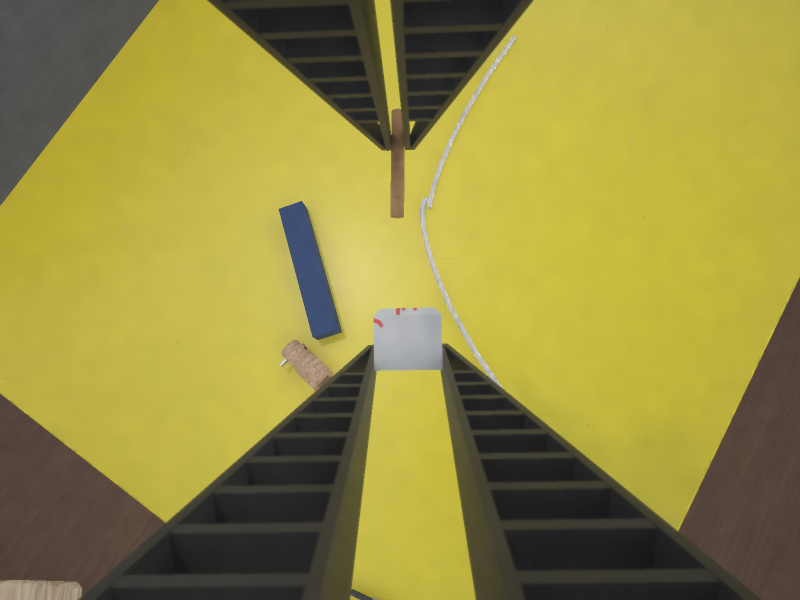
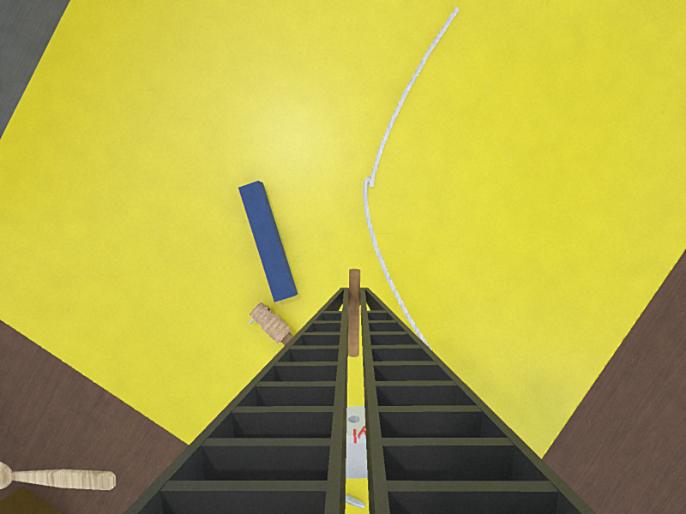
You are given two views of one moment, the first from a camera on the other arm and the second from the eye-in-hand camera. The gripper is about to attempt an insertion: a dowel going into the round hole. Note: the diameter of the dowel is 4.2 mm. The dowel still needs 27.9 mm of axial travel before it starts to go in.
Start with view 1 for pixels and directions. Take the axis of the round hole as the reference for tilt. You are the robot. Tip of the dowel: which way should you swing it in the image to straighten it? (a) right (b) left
a
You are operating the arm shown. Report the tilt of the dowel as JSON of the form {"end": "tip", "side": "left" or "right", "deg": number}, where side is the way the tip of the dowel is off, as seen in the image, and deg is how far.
{"end": "tip", "side": "left", "deg": 2}
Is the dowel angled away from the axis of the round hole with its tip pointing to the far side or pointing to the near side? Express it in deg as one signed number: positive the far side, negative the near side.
-3
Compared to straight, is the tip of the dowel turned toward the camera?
Yes
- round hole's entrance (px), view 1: (398, 308)
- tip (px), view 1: (397, 216)
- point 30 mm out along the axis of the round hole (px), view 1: (396, 209)
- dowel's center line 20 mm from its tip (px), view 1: (397, 152)
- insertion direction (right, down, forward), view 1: [0.02, 1.00, -0.03]
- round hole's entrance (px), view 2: (354, 418)
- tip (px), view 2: (353, 354)
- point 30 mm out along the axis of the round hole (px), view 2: (353, 349)
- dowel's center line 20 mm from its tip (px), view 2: (354, 304)
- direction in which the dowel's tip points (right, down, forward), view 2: [-0.01, 0.98, 0.21]
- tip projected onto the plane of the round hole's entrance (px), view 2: (354, 419)
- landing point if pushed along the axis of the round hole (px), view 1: (398, 308)
